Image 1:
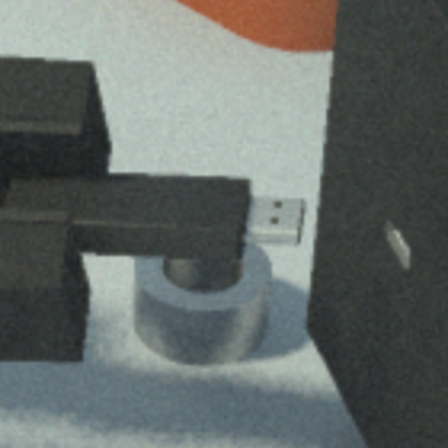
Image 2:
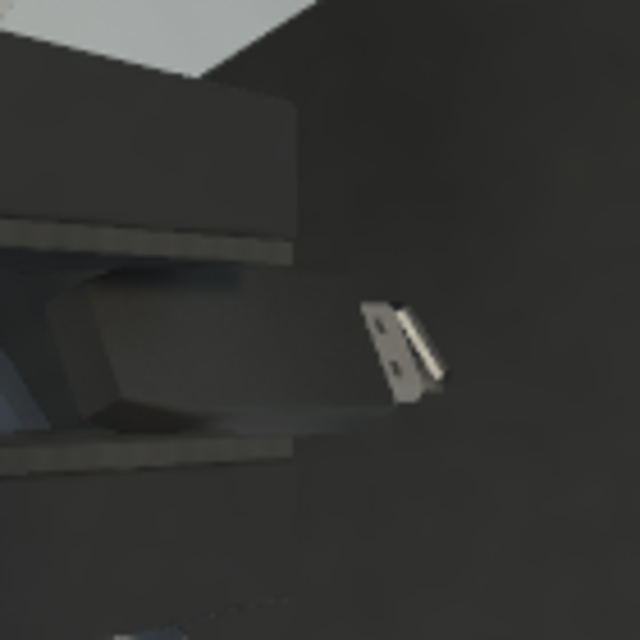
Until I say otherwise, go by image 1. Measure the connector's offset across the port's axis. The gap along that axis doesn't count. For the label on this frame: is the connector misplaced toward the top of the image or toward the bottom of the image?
Top

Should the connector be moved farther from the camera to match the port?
Yes

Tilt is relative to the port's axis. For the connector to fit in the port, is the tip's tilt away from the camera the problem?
No

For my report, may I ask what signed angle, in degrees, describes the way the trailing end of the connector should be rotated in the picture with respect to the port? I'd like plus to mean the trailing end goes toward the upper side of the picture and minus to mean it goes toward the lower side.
-11°

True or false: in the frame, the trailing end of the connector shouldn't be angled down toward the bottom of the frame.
False
